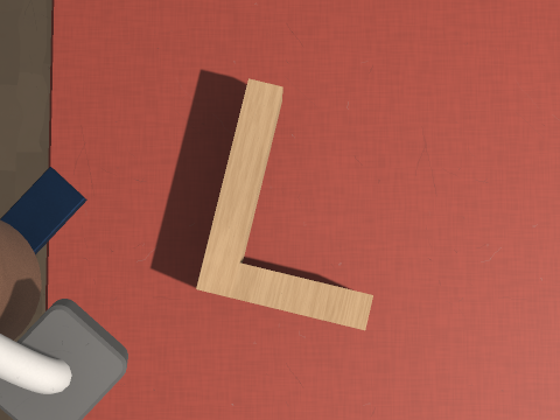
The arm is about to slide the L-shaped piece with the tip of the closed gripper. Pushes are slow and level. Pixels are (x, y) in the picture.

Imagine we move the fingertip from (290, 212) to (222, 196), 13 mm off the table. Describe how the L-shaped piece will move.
It slides, and turns counterclockwise by about 10° (seen from above).
